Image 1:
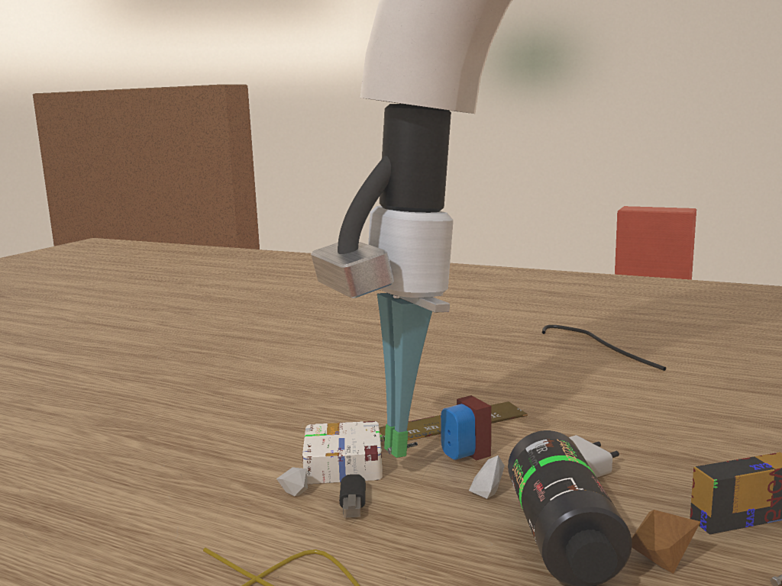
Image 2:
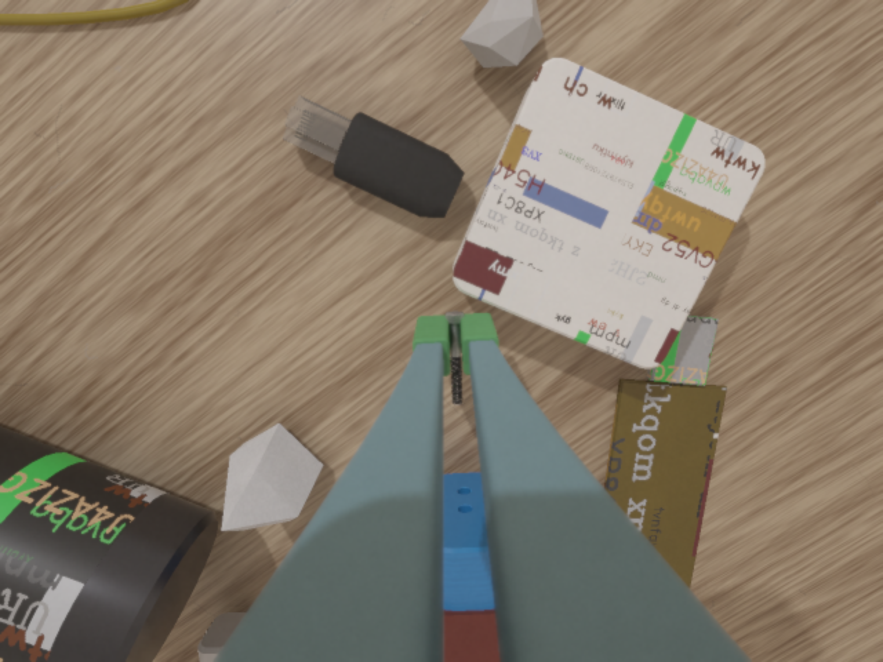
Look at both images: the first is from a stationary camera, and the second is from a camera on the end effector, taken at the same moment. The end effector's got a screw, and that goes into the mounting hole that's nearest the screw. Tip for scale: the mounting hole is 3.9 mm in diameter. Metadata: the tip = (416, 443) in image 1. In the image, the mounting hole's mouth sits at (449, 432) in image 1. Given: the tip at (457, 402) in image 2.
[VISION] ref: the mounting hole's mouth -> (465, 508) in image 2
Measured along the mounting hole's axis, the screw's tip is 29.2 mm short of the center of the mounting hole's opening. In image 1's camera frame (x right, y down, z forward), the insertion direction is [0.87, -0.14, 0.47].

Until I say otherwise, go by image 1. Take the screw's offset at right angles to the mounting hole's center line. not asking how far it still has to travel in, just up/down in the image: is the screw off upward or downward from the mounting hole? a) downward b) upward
a
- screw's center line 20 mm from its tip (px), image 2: (454, 327)
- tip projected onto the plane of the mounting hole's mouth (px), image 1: (449, 434)
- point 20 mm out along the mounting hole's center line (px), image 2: (461, 438)
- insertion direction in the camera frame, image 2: [0.05, 0.98, 0.20]
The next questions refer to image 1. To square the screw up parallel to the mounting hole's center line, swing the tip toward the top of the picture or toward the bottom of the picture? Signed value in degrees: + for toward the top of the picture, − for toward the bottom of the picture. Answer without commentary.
0
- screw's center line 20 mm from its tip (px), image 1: (393, 449)
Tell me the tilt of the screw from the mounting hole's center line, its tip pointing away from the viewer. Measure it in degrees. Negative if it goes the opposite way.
-1
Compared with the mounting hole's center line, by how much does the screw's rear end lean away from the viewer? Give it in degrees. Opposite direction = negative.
1
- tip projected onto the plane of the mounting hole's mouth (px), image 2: (462, 505)
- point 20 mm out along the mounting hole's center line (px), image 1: (426, 438)
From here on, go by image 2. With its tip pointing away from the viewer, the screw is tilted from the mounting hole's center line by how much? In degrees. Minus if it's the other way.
0
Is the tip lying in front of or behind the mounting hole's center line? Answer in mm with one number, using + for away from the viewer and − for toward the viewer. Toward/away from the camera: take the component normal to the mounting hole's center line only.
1.4
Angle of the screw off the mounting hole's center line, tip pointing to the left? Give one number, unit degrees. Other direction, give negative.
1
